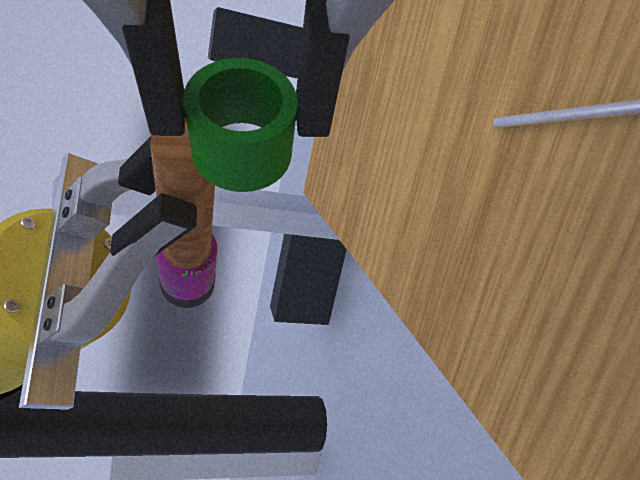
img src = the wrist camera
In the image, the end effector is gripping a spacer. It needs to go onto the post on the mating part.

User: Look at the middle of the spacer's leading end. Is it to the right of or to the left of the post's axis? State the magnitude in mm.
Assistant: right, 15 mm

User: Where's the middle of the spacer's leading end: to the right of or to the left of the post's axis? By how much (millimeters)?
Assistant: right, 15 mm

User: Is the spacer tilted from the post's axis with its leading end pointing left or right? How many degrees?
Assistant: right, 5.6°

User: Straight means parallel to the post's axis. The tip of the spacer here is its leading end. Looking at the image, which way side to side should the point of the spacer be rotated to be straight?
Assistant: Left

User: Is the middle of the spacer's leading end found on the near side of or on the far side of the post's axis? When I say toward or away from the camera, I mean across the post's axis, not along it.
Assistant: near side

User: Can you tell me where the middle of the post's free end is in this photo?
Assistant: (184, 143)

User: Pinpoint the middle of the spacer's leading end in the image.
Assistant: (242, 151)

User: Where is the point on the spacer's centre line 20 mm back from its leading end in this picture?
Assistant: (241, 98)

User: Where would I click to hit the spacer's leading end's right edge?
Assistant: (291, 152)

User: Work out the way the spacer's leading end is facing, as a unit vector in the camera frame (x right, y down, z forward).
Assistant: [-0.12, 0.47, 0.87]

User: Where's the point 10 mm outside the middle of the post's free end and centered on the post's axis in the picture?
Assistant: (184, 119)

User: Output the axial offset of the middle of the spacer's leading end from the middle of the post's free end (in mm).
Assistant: 2 mm

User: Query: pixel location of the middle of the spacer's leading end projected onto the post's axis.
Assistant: (184, 138)

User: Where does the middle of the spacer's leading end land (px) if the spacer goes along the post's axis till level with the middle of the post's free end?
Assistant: (241, 156)
